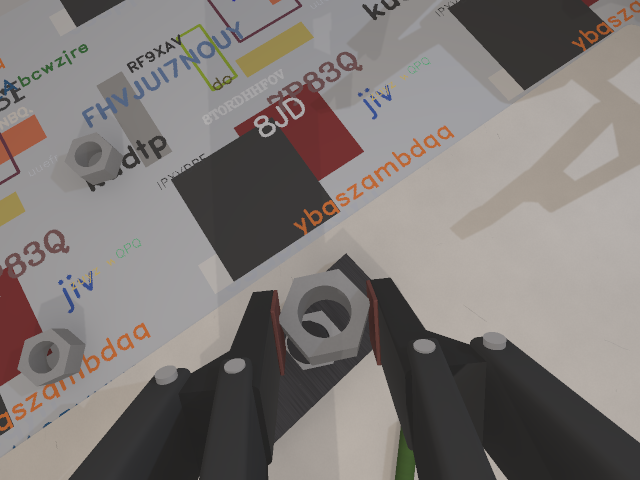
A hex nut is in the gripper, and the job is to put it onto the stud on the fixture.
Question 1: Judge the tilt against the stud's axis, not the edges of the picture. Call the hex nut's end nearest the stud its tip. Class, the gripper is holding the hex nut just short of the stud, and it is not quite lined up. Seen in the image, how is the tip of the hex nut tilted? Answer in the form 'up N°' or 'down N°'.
down 15°

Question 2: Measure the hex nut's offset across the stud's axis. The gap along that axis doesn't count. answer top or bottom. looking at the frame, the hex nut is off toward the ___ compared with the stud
top

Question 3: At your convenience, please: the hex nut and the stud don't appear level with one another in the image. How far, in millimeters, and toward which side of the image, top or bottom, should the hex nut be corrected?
Toward the bottom, 6.5 mm

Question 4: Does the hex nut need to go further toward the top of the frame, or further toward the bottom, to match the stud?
Further toward the bottom

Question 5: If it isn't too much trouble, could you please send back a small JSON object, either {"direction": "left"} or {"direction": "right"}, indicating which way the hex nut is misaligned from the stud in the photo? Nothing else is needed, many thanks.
{"direction": "right"}
